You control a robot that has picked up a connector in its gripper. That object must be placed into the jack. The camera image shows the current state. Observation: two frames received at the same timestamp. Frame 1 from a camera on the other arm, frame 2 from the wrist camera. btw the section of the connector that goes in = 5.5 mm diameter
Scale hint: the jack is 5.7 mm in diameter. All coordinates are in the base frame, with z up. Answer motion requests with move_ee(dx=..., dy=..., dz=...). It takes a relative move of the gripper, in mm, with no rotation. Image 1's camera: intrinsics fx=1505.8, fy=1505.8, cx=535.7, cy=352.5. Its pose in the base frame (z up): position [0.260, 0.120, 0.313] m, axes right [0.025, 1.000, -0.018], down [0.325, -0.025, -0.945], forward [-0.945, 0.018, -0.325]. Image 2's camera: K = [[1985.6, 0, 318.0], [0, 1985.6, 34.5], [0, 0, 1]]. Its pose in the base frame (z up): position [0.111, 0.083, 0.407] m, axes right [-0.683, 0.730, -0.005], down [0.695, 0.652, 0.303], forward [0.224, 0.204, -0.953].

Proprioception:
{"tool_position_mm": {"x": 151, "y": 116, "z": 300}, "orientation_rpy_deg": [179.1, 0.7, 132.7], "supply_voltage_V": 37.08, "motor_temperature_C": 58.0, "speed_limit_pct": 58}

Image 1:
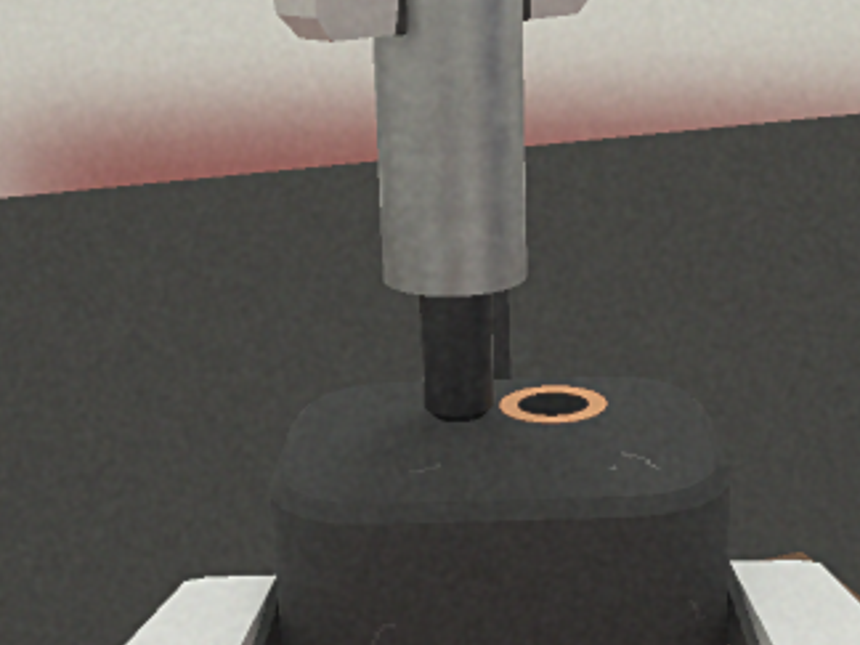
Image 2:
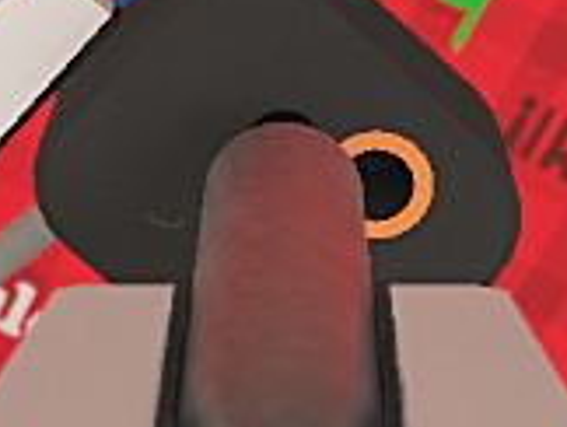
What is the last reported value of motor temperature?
58.0 C
